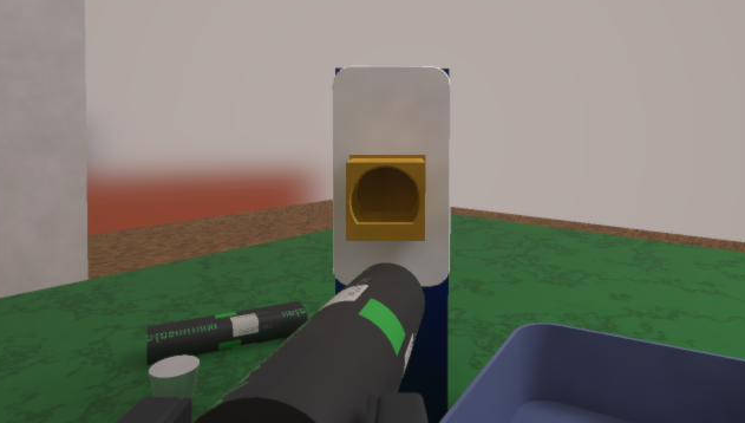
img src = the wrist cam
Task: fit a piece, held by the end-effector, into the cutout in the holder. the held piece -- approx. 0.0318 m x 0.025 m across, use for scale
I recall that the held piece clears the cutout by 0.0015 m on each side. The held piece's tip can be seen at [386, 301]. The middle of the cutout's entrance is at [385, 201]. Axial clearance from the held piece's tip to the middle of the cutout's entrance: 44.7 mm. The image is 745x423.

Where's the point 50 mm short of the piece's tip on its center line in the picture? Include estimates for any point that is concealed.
[360, 342]

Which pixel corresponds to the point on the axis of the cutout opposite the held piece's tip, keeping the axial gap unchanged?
[382, 217]

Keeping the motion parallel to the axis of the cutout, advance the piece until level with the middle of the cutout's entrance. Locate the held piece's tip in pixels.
[389, 270]

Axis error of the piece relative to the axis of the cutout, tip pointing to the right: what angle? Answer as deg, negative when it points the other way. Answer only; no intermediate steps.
8

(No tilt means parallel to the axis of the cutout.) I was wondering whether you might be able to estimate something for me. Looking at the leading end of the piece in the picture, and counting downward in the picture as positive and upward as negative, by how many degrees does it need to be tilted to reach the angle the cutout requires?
-5°

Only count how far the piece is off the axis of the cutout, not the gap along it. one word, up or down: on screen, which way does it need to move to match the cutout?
up

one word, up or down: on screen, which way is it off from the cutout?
down
